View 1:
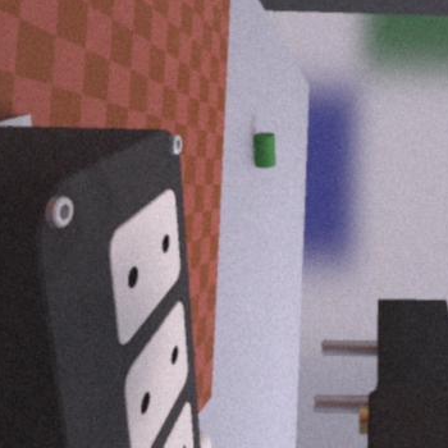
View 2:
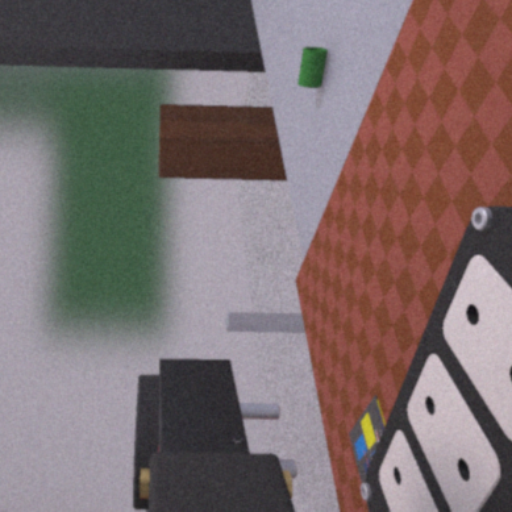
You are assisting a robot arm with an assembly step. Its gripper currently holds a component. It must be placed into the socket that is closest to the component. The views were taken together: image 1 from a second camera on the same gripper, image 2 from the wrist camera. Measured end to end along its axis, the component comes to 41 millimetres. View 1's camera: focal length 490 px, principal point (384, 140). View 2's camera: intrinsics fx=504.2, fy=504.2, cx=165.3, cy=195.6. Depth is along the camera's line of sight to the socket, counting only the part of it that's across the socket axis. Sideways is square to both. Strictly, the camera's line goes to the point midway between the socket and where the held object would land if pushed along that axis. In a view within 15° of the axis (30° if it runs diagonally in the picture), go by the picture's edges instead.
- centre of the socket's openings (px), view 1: (161, 377)
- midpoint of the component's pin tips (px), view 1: (317, 374)
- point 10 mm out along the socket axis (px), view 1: (197, 377)
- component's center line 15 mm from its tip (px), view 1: (371, 374)
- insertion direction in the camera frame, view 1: [-1.00, -0.02, -0.02]
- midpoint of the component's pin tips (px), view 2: (286, 438)
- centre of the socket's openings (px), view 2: (445, 435)
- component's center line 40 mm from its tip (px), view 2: (140, 436)
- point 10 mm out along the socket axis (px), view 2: (409, 435)
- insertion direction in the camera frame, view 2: [1.00, 0.02, 0.02]
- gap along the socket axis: 44 mm
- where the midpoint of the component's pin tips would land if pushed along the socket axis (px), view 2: (444, 440)
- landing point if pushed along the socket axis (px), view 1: (160, 372)

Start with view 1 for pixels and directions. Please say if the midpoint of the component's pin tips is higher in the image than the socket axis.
yes

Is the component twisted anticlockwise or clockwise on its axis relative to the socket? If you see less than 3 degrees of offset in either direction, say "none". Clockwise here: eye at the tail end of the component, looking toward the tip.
anticlockwise

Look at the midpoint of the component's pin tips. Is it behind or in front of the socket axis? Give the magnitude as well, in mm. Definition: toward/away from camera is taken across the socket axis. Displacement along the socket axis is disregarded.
in front, 1 mm

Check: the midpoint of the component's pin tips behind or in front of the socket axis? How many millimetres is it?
in front, 1 mm
